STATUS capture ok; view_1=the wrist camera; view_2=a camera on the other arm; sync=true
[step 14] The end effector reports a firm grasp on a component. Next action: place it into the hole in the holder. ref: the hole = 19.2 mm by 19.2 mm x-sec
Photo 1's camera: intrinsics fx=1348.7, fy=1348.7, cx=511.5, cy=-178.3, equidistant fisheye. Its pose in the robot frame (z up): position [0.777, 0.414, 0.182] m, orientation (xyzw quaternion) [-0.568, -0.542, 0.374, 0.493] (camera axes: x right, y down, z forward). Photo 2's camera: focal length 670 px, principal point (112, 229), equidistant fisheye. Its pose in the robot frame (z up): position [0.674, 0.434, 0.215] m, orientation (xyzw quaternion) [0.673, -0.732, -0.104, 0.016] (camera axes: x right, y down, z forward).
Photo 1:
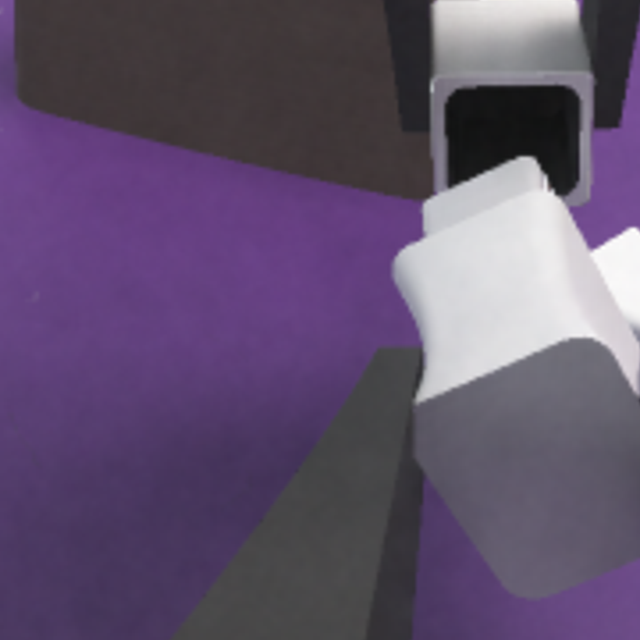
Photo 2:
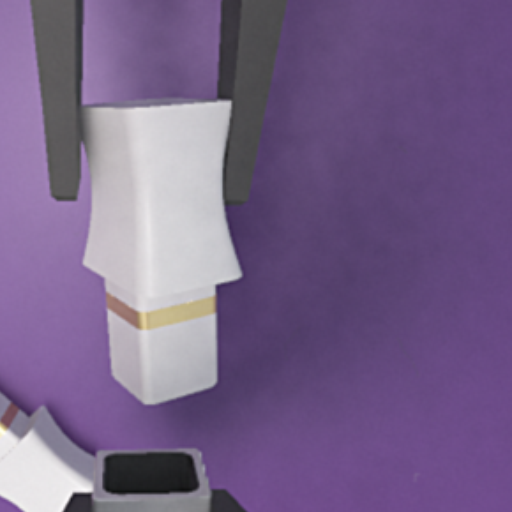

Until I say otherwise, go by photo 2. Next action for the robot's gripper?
Tilt the component's back end 3° right and 7° farther from the camera, pivoting on its leading end. Twist it 25° clockwise, as seen from its back end. Shift the component 3 mm left. Then slide it straight in.

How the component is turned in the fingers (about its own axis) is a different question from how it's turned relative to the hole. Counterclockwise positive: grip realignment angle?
-25°

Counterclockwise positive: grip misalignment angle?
+25°

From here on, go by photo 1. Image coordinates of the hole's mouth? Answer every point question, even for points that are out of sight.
(512, 144)

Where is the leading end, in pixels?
(500, 224)

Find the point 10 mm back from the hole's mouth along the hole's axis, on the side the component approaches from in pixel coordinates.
(516, 180)

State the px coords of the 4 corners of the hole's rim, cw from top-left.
(447, 89), (579, 86), (575, 195), (449, 198)

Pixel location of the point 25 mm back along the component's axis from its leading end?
(521, 320)

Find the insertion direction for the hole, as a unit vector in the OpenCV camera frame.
[-0.05, -0.30, 0.95]

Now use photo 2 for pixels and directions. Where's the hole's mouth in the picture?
(149, 472)

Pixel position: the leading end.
(163, 380)

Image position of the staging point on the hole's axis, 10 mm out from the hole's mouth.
(150, 429)

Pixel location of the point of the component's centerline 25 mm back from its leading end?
(158, 263)

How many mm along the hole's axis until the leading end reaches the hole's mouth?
21 mm

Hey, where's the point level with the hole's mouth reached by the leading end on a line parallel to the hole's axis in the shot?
(162, 471)

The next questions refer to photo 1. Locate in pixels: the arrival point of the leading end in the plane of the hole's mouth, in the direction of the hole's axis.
(494, 144)

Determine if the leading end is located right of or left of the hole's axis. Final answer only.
left

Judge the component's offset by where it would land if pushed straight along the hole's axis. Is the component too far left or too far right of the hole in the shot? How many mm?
Left, 3 mm
